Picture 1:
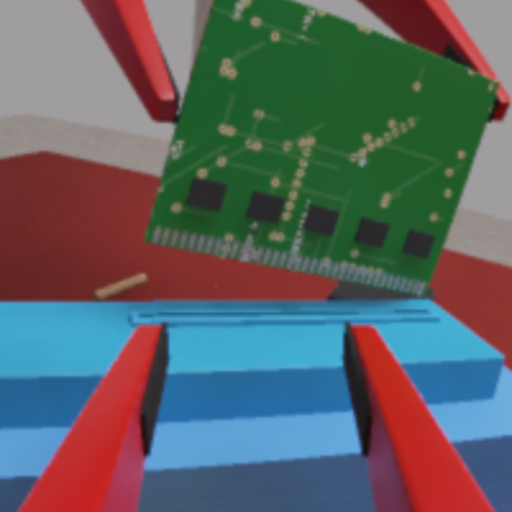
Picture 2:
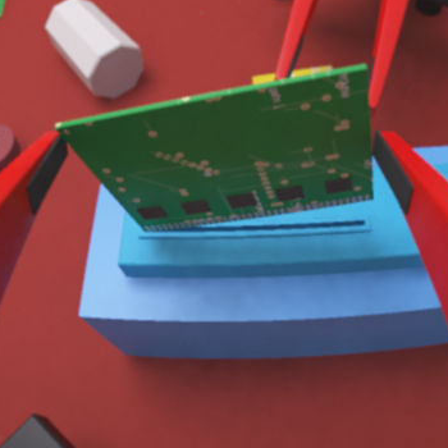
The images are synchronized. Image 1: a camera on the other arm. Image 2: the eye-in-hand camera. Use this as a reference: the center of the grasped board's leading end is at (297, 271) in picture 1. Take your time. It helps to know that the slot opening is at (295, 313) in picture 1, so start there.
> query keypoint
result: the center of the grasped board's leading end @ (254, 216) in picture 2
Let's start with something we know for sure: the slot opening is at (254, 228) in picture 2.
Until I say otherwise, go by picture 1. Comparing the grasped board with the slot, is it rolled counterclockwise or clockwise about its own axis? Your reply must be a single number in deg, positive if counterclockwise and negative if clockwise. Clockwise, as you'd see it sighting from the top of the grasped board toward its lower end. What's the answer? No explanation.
1

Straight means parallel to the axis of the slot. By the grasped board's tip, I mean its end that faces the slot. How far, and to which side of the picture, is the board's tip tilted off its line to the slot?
9° to the left

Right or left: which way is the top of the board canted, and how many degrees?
Right, 9 degrees
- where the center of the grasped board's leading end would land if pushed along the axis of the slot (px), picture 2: (256, 231)

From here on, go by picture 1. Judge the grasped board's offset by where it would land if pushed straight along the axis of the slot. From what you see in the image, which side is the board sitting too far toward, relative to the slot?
The left
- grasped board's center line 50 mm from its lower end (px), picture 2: (208, 117)

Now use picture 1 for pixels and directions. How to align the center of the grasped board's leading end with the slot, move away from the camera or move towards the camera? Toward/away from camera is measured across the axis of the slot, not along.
towards
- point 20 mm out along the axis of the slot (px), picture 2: (251, 197)
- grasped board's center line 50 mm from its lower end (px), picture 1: (365, 61)
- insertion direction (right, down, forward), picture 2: [0.10, 0.64, 0.77]
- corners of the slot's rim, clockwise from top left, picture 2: (147, 227), (361, 220), (362, 225), (146, 232)

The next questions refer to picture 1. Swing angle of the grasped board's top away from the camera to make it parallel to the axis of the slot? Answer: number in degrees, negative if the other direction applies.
-5
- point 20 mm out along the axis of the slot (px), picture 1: (308, 231)
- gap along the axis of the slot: 10 mm
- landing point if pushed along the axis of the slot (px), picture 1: (291, 311)
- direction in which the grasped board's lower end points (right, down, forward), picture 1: [-0.29, 0.91, 0.29]
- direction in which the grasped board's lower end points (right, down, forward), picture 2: [0.27, 0.61, 0.74]

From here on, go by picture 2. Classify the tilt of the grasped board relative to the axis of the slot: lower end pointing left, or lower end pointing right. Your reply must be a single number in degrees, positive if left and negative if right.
-10
